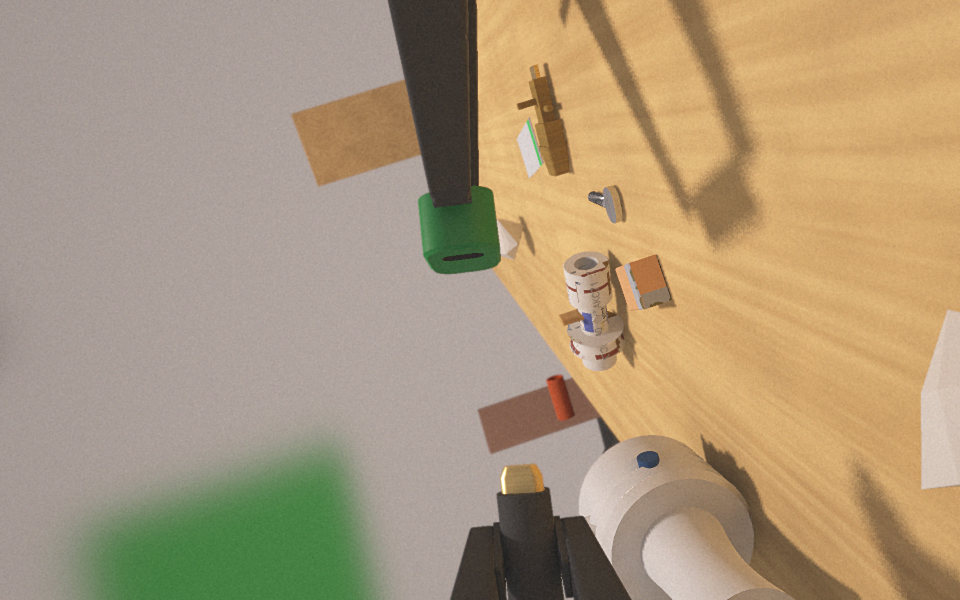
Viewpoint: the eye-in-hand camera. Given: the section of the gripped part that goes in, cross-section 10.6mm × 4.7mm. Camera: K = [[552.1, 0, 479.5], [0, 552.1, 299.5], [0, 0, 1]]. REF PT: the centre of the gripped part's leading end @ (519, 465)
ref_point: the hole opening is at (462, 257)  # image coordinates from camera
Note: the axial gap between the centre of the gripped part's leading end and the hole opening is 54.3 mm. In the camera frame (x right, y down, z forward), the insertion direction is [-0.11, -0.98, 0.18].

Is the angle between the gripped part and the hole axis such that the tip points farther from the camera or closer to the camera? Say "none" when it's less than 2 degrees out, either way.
none
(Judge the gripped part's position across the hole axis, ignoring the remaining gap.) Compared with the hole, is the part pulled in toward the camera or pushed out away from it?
Pulled in
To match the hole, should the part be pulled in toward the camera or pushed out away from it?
Pushed out
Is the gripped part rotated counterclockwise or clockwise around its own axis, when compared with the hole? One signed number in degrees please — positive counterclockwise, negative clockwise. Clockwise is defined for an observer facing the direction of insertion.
20
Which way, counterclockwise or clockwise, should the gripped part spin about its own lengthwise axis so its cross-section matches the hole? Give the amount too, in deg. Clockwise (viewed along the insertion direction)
clockwise, 20 degrees
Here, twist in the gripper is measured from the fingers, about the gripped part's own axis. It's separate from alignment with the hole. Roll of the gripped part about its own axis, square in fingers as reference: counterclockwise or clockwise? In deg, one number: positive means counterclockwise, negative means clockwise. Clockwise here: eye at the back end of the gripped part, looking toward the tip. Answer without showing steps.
20
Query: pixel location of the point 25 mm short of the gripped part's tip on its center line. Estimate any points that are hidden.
(533, 575)
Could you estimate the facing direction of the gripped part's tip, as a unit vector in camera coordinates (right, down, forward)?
[-0.11, -0.98, 0.18]
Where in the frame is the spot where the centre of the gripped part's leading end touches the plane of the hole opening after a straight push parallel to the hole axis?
(493, 250)
